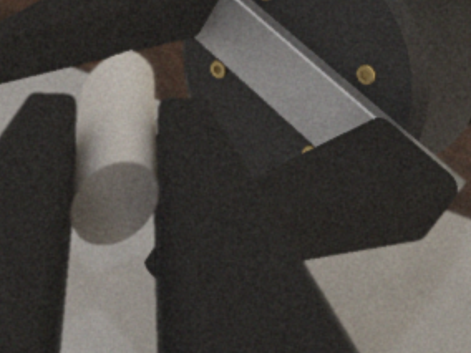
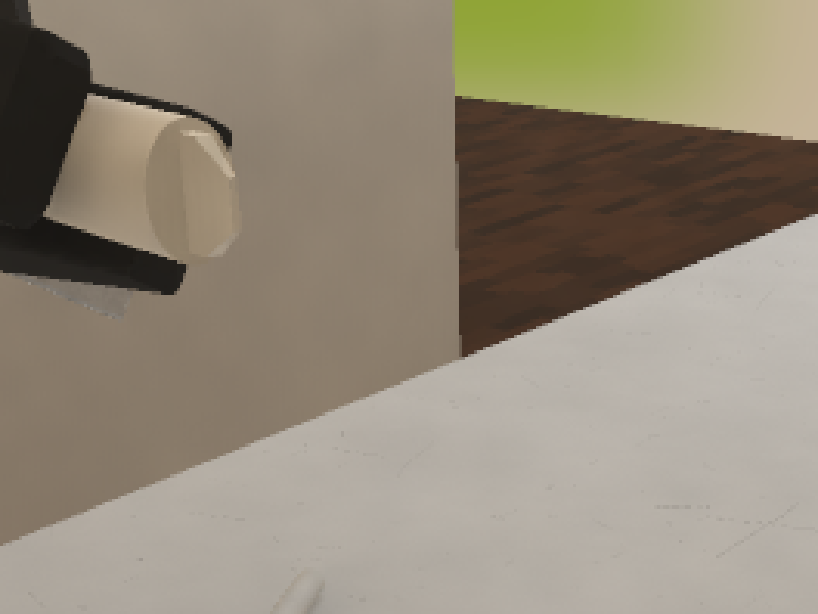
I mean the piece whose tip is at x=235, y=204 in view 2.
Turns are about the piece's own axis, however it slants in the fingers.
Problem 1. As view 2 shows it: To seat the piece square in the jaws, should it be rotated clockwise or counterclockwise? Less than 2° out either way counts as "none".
Clockwise
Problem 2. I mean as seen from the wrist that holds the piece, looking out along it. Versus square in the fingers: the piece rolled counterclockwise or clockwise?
Clockwise
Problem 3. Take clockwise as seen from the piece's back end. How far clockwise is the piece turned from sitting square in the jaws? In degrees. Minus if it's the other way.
30.2
